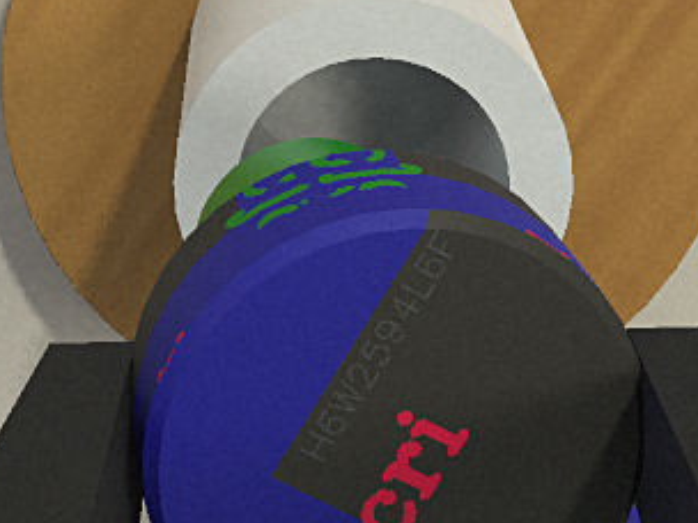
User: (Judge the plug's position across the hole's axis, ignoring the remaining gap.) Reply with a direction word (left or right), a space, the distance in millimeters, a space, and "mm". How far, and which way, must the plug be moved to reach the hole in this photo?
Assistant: right 6.3 mm

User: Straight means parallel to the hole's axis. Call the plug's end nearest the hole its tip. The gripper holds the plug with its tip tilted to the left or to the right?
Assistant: The tip is tilted to the left.

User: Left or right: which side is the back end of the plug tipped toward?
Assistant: Right
